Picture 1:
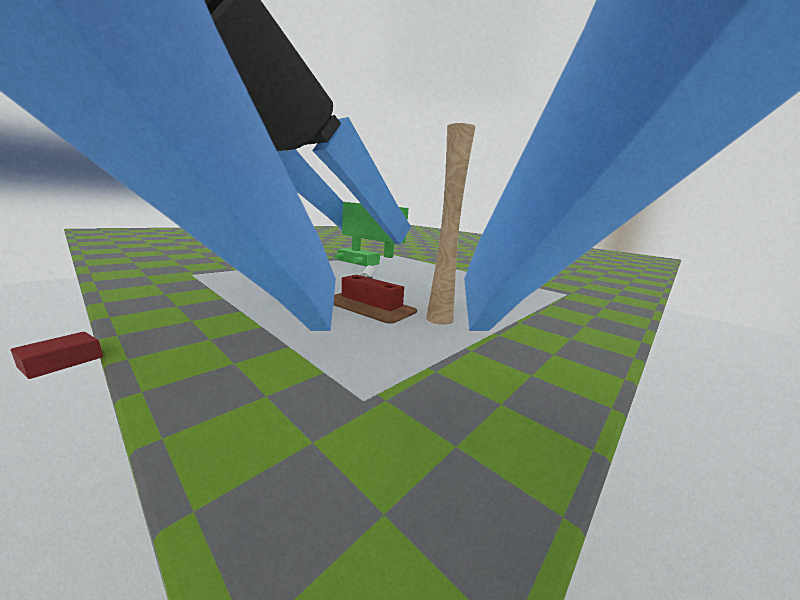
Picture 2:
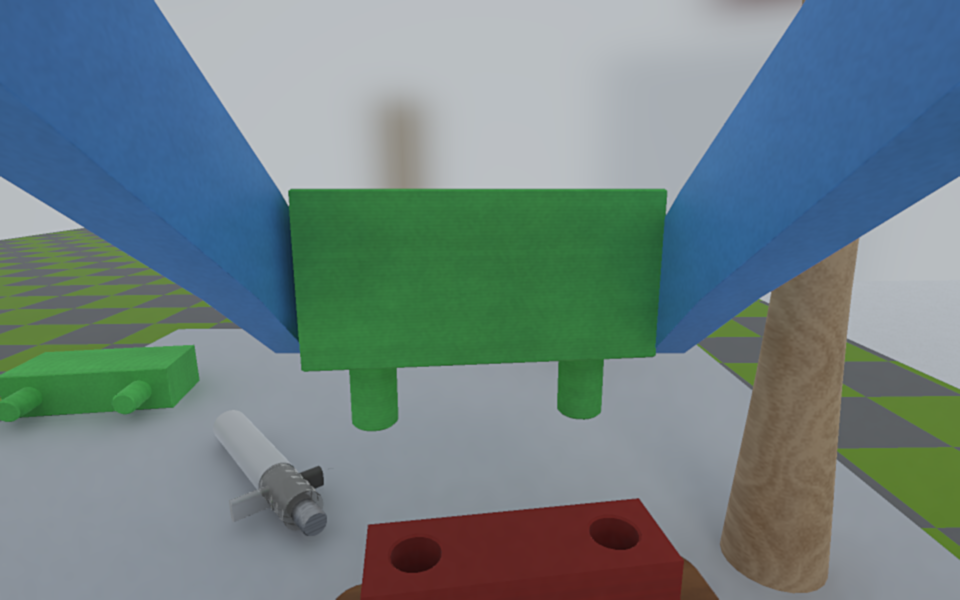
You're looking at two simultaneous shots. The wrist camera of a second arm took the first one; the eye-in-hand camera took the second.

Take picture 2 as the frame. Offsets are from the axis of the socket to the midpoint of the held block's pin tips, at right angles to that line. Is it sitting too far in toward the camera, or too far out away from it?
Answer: Too far out away from it
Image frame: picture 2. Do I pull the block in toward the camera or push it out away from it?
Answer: Pull it in toward the camera, 4.1 mm.
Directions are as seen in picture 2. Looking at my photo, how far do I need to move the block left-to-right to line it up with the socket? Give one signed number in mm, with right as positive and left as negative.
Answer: +7.3 mm
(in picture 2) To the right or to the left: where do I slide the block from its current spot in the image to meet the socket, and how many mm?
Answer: To the right, 7.3 mm
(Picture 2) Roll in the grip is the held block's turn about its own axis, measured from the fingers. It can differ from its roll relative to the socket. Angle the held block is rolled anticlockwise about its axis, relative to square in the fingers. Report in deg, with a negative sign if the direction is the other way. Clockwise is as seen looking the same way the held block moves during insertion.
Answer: 7
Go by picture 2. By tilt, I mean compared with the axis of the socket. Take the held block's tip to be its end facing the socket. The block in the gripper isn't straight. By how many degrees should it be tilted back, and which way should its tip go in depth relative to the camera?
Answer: 2°, tip away from the camera
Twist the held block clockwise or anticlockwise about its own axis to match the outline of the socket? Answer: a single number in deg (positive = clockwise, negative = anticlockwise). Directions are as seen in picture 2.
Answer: -1
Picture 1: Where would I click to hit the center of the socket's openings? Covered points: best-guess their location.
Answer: (372, 281)
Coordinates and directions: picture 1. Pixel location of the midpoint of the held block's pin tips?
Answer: (371, 253)
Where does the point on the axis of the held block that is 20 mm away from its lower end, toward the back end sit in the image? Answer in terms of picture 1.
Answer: (373, 231)
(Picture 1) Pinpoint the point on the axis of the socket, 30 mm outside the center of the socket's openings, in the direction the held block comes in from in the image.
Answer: (373, 248)
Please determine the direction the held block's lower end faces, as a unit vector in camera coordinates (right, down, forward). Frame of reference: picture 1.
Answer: [-0.09, 0.95, 0.29]
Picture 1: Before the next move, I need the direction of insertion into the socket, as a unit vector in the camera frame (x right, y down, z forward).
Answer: [-0.06, 0.95, 0.30]
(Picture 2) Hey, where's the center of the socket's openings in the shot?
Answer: (517, 541)
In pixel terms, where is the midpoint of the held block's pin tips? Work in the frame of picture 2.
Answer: (479, 417)
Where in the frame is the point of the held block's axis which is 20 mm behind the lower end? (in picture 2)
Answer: (479, 314)
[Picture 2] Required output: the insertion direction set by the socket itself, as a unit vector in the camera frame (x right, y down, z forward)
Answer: [0.01, 0.97, 0.24]
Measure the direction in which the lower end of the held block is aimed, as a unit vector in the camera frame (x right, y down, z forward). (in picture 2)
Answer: [0.00, 0.98, 0.21]
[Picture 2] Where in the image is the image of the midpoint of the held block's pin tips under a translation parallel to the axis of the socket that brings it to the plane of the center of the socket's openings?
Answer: (480, 527)
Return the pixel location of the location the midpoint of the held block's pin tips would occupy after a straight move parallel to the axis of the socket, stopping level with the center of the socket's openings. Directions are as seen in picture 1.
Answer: (370, 279)
